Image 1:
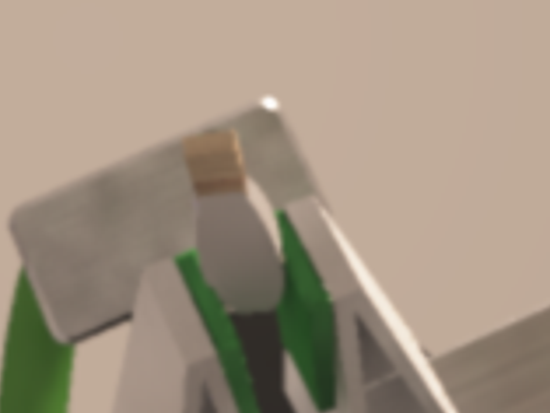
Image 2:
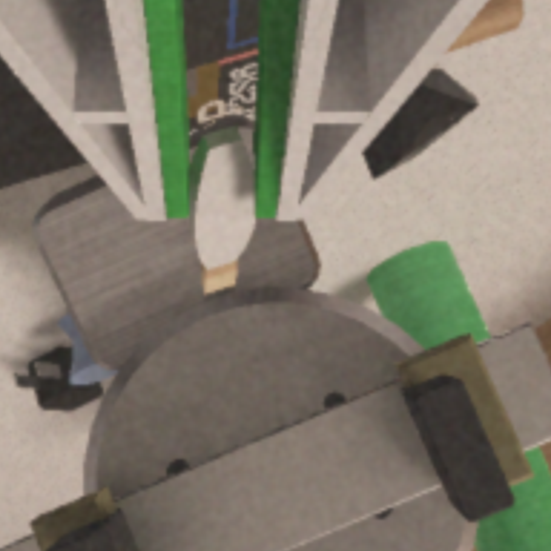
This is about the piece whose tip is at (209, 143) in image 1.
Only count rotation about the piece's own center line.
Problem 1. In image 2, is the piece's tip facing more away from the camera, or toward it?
away
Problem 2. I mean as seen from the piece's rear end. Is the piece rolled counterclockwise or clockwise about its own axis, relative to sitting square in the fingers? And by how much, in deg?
20 degrees counterclockwise
